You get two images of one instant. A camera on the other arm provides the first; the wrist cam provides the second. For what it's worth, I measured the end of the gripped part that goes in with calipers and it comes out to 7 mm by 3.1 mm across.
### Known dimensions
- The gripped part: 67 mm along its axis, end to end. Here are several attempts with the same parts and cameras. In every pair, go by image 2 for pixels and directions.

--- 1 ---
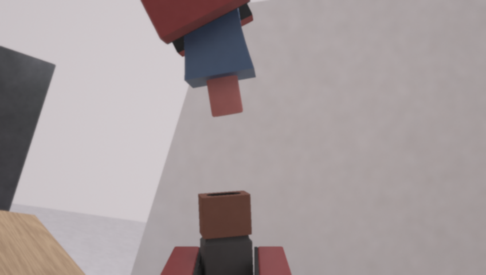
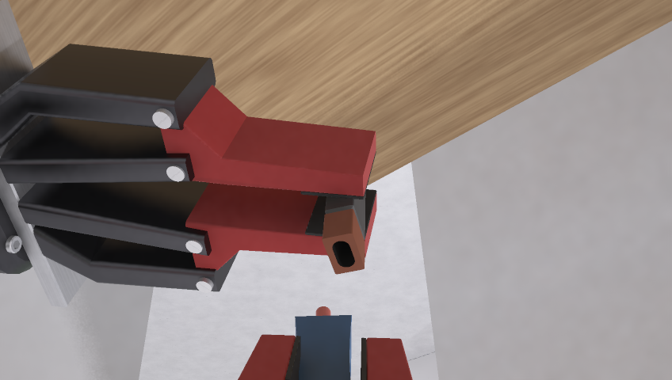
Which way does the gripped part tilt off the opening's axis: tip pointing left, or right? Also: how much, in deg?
4° left
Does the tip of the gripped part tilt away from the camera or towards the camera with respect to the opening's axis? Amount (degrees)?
8° away
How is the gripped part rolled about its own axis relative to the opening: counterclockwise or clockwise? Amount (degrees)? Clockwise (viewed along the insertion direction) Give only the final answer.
16° clockwise
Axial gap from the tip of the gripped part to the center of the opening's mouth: 18 mm

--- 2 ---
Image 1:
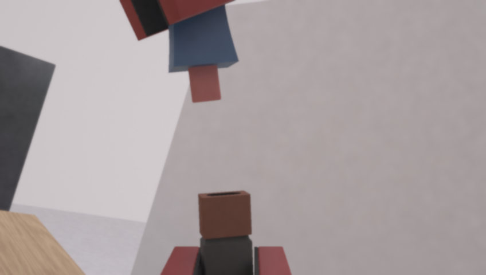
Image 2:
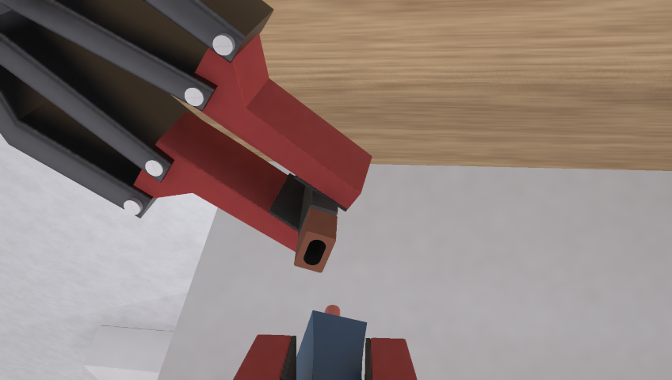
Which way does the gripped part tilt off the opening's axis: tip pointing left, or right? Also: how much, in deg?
1° left
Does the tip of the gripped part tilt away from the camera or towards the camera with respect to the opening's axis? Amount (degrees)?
5° away
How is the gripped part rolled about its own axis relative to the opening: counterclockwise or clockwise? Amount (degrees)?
3° counterclockwise
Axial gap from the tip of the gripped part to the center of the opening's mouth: 22 mm

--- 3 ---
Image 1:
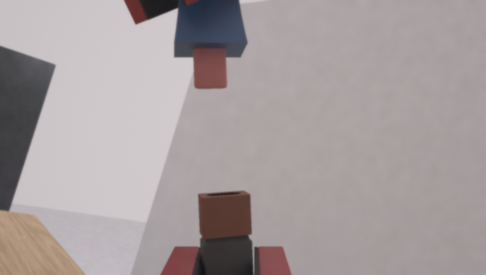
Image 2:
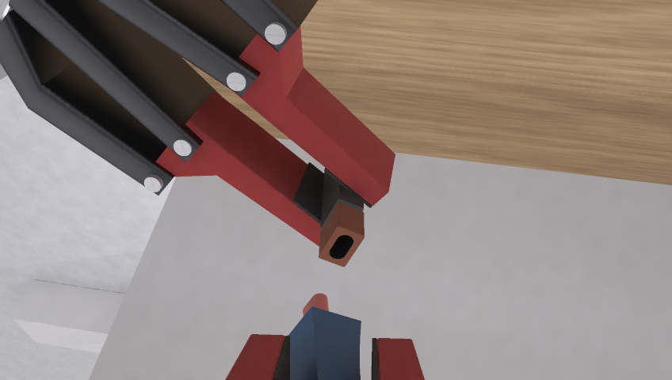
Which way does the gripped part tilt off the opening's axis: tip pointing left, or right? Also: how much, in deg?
6° left
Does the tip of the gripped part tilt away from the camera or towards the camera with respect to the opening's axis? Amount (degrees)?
4° towards
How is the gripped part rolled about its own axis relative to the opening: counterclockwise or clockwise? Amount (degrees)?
4° clockwise
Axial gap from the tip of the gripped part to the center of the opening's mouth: 24 mm

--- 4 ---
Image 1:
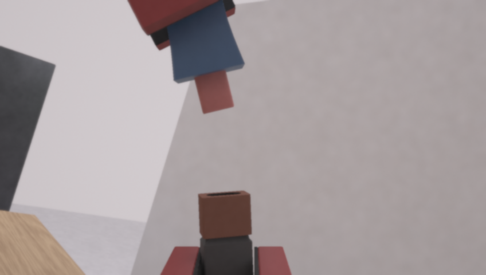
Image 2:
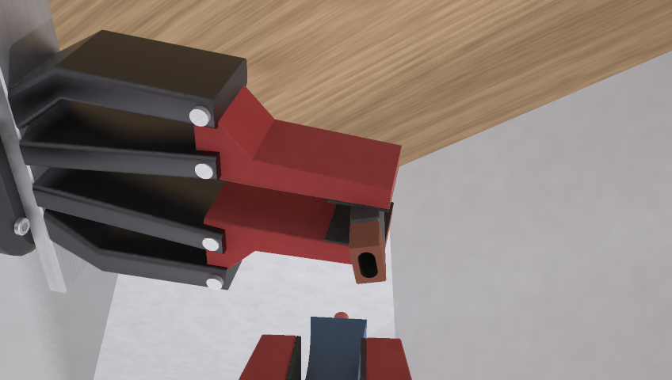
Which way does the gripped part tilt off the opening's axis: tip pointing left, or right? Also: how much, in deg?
2° right
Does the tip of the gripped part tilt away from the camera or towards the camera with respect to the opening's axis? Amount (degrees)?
12° away
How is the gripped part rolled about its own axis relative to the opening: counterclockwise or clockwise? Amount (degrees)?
10° clockwise
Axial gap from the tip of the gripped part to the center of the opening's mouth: 19 mm

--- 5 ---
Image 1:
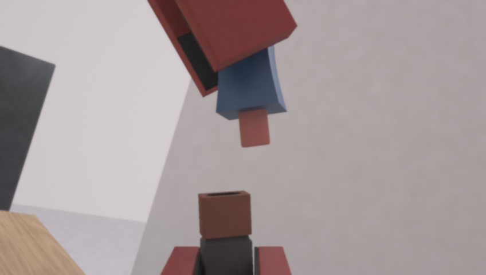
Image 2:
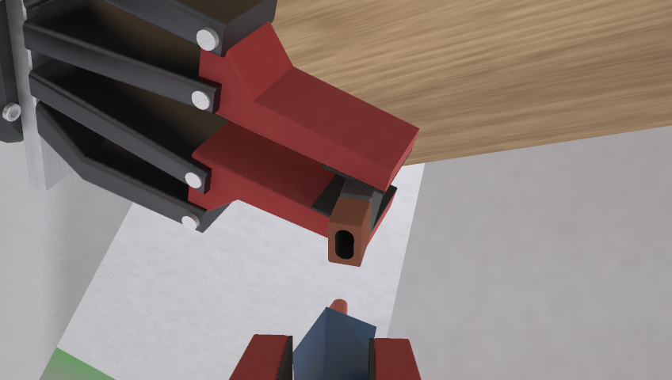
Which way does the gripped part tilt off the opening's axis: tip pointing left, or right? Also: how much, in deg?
11° left
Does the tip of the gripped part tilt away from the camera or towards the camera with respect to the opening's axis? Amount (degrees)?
3° away
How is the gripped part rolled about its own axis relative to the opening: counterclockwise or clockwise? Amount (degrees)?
28° clockwise
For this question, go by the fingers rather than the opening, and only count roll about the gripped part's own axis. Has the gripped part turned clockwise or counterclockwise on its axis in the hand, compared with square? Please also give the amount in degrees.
28° clockwise
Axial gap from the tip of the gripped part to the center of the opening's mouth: 11 mm
